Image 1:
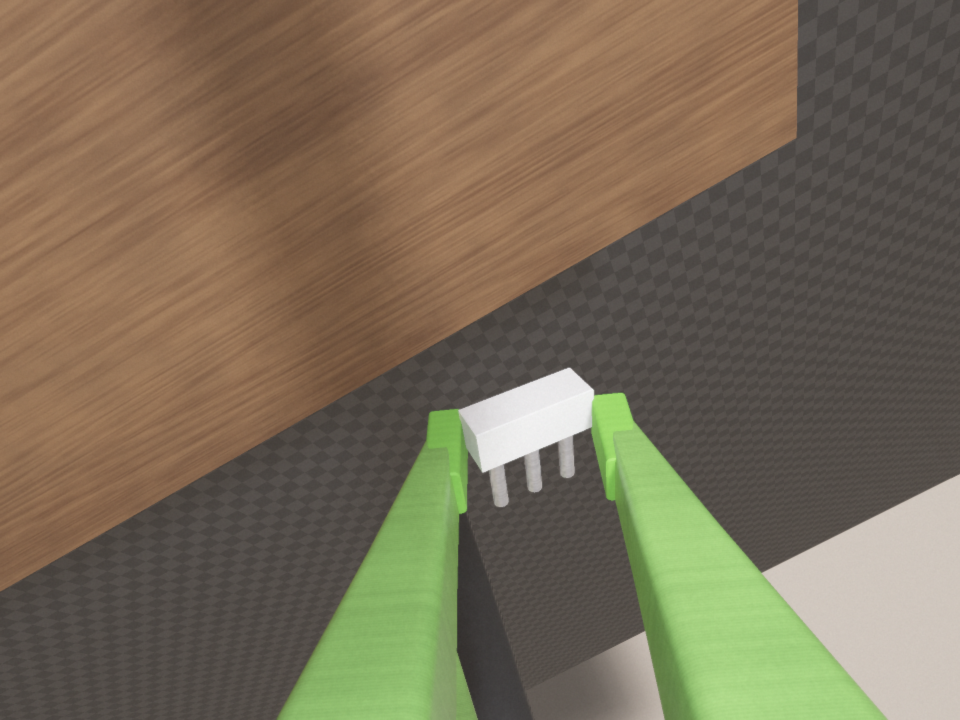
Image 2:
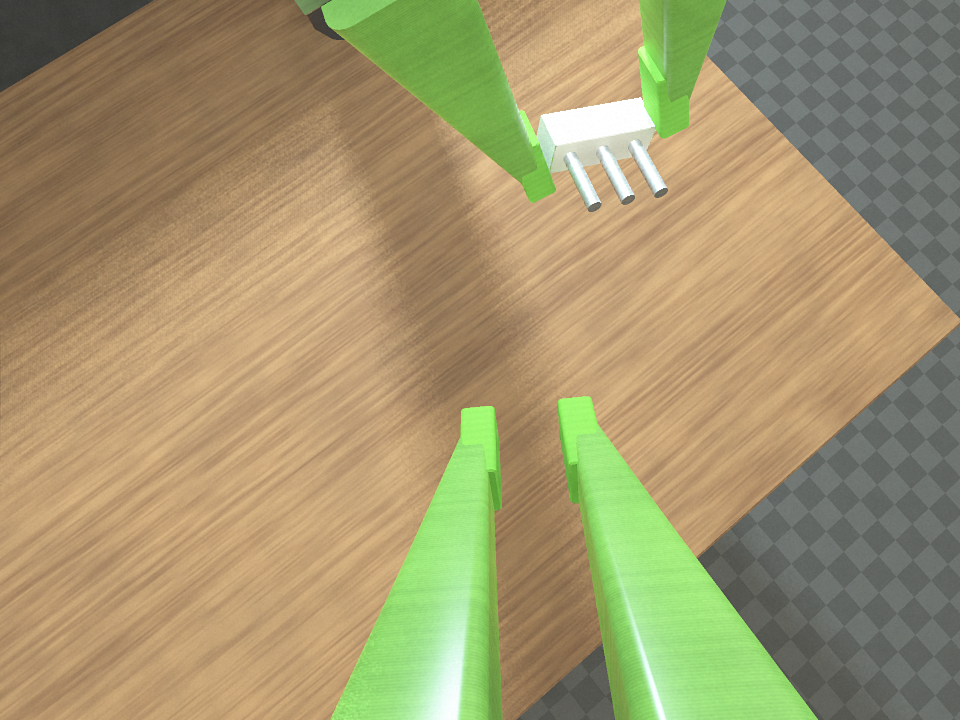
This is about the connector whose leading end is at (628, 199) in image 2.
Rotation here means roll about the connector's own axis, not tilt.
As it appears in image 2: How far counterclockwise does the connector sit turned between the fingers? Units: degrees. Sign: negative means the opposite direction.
-24

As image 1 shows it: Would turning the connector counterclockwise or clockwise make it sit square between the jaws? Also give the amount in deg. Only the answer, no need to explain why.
24° clockwise

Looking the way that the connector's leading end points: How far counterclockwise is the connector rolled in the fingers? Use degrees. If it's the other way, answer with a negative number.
24

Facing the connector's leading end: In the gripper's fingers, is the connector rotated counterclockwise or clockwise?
clockwise
